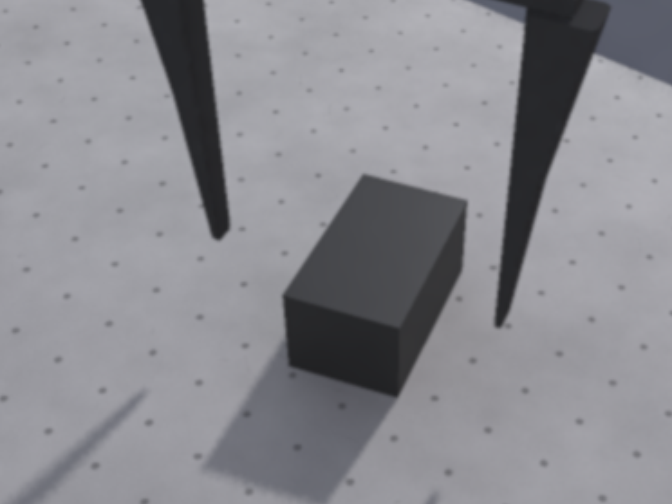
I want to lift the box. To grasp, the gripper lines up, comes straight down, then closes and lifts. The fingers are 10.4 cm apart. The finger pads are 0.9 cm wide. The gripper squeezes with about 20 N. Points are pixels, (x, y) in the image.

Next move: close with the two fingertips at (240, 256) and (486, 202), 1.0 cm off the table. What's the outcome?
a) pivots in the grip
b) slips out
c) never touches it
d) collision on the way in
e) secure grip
b
